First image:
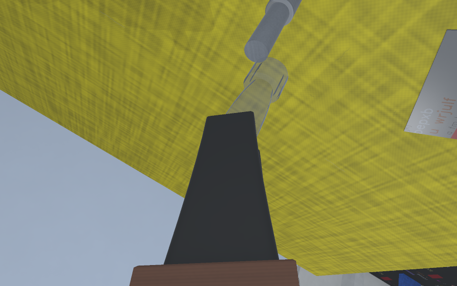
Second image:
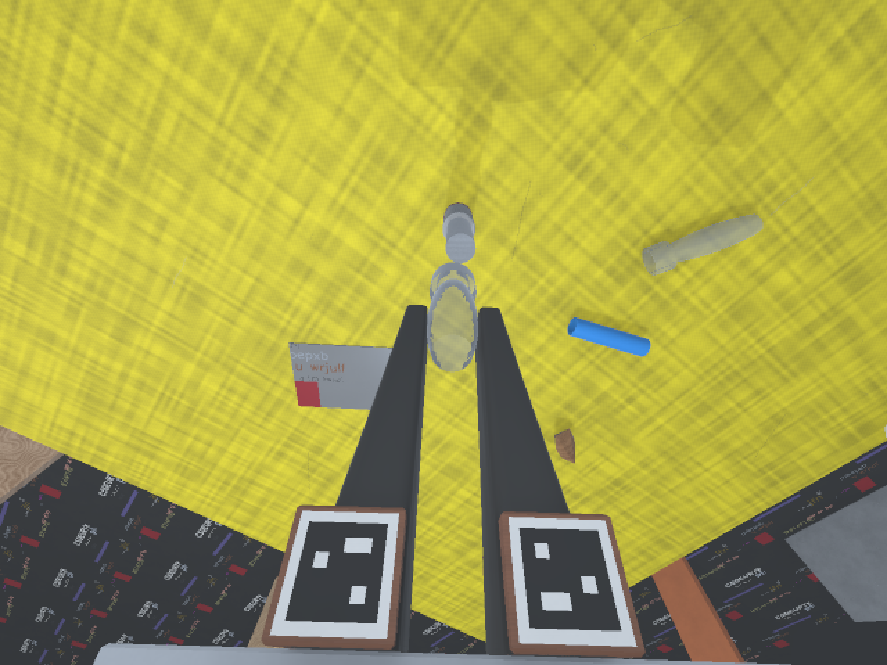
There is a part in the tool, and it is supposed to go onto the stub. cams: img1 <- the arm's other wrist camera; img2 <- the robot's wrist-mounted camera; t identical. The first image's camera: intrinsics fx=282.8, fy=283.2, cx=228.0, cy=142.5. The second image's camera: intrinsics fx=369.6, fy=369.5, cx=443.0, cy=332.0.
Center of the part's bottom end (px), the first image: (270, 72)
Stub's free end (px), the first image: (255, 51)
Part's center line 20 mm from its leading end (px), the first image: (254, 101)
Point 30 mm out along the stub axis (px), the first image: (232, 91)
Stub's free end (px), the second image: (460, 248)
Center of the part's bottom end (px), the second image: (453, 283)
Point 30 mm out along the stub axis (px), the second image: (462, 270)
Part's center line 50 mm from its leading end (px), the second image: (452, 338)
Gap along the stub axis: 12.0 mm
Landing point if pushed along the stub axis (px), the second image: (453, 274)
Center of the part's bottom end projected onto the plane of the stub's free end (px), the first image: (277, 57)
